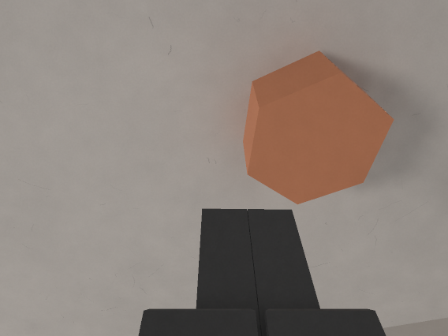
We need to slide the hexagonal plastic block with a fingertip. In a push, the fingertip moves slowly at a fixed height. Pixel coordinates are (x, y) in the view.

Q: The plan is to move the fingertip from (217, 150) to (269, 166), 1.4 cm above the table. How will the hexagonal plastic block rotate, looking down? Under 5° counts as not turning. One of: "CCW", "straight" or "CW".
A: CCW
